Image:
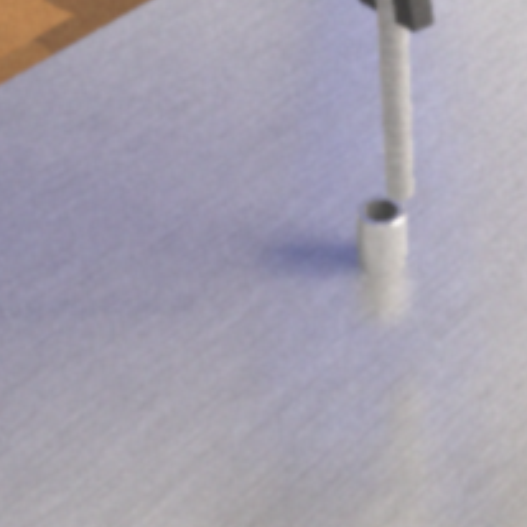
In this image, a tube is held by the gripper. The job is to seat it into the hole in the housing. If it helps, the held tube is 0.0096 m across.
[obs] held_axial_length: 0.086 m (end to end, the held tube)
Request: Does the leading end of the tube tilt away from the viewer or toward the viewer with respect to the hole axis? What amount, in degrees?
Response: 2.0° away
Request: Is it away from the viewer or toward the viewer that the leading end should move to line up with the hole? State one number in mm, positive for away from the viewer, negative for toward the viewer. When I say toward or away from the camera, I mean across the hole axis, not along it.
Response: 19.1
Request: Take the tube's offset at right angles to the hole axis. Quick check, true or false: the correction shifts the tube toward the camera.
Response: False
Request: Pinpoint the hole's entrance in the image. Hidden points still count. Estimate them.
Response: [380, 210]
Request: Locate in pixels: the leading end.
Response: [399, 191]
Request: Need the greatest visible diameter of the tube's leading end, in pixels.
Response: 28
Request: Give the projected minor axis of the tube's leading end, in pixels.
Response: 18
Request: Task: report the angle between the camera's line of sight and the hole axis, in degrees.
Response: 49.6
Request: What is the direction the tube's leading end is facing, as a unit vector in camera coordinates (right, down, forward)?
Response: [-0.01, 0.70, 0.72]
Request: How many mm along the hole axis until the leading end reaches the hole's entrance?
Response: 24.7 mm
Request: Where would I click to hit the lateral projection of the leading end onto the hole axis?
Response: [380, 157]
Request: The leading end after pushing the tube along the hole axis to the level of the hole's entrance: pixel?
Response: [399, 245]
